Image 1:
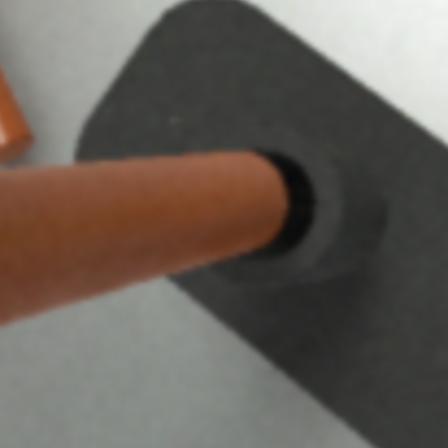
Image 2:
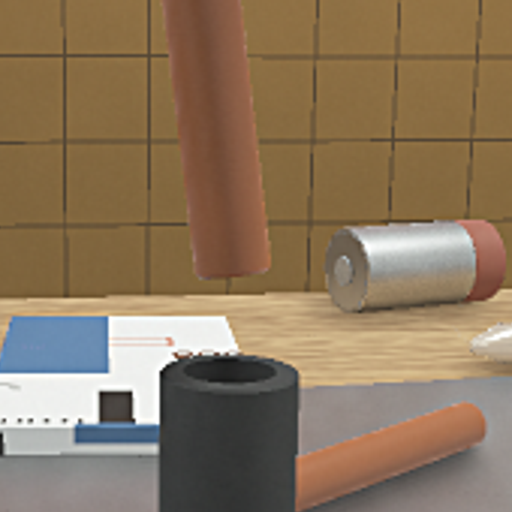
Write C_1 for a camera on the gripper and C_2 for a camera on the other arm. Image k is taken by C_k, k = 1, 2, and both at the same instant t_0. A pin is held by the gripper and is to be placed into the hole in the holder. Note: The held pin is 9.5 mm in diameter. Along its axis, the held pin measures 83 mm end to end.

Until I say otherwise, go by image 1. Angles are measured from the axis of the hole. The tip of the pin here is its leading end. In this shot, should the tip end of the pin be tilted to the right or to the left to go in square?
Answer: It should be tilted to the left.
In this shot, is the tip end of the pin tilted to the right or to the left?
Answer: It's tilted to the right.
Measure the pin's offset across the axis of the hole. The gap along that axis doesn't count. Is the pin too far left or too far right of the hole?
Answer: right
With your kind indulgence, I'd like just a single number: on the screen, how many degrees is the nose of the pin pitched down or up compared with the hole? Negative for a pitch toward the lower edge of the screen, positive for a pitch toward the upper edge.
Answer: +6°
